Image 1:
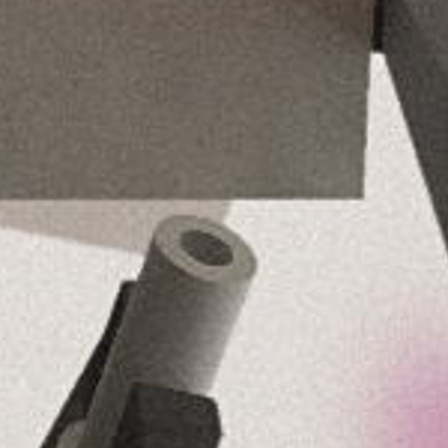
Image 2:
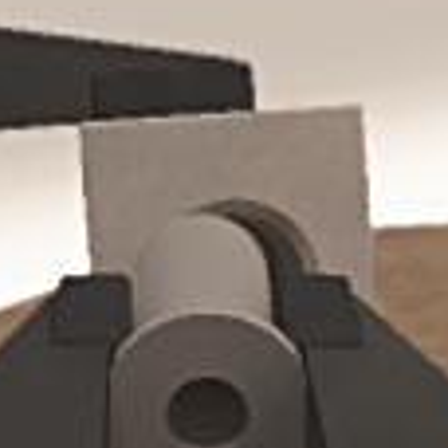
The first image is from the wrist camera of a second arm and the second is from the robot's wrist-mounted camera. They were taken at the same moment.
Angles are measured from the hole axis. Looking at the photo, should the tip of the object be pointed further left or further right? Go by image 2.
It should be pointed further left.

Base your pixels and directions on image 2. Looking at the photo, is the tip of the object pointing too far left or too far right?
It's pointing too far right.

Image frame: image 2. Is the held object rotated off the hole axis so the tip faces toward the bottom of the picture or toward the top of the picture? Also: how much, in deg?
18° up

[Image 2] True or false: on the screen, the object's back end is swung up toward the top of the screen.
False

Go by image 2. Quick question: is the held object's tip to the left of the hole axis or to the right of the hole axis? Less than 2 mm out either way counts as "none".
Left

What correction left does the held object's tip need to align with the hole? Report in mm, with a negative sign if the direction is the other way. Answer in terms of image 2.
-4.3

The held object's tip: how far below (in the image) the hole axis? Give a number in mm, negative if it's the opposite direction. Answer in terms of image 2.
-0.8

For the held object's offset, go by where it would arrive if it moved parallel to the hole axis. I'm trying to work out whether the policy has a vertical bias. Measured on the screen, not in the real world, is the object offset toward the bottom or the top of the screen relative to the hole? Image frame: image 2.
Top
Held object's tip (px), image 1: (206, 248)
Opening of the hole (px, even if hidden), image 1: (196, 125)
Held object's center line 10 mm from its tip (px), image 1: (179, 320)
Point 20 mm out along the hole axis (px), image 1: (194, 272)
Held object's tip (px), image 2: (200, 278)
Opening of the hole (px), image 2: (236, 284)
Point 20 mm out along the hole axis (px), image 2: (251, 288)
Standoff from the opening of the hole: 13.4 mm
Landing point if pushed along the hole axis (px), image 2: (193, 276)
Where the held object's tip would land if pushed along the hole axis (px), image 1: (208, 146)
